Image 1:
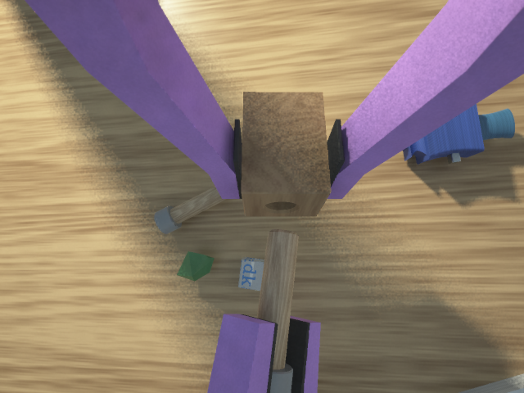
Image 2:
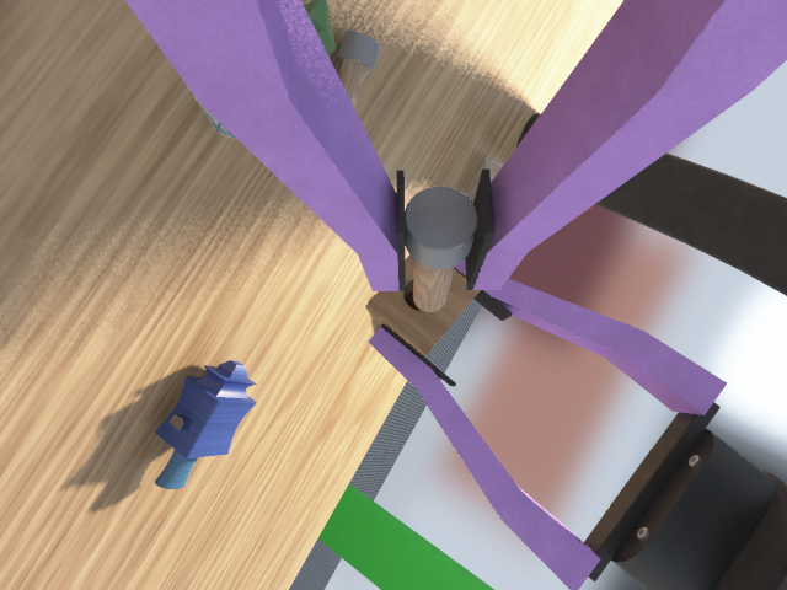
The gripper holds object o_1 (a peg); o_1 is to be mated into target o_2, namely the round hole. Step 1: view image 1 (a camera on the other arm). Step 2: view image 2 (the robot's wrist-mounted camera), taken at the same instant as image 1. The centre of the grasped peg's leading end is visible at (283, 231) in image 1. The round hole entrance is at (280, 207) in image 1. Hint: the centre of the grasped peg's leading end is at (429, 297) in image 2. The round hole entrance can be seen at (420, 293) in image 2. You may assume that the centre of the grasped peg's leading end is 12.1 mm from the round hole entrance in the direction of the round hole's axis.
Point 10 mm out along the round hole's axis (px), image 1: (281, 229)
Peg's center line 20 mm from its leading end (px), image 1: (277, 280)
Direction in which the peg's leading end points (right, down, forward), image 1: [0.14, -0.96, 0.25]
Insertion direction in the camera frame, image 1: [0.00, -0.94, 0.35]
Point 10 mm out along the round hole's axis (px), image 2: (421, 289)
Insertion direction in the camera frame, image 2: [0.04, 0.17, 0.98]
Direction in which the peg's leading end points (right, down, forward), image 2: [0.03, 0.34, 0.94]
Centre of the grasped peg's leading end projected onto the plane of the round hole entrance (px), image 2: (428, 301)
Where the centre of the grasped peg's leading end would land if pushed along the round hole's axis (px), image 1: (283, 204)
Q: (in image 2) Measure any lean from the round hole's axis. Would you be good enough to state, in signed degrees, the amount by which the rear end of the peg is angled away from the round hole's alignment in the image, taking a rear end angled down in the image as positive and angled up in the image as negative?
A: -10°
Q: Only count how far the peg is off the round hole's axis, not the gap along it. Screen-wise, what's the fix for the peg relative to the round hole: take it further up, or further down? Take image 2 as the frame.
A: Take it further up on the screen.
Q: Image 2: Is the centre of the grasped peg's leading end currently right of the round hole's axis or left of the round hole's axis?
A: Right
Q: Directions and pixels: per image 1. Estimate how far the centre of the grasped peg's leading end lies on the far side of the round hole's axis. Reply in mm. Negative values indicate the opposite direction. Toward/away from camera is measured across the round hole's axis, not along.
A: -4.6
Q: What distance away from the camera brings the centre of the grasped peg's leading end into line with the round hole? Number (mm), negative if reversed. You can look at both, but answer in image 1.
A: 4.6
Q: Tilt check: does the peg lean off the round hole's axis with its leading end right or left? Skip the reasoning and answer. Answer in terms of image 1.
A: Right
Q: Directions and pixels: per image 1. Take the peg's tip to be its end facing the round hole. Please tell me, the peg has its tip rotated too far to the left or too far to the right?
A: Too far to the right.
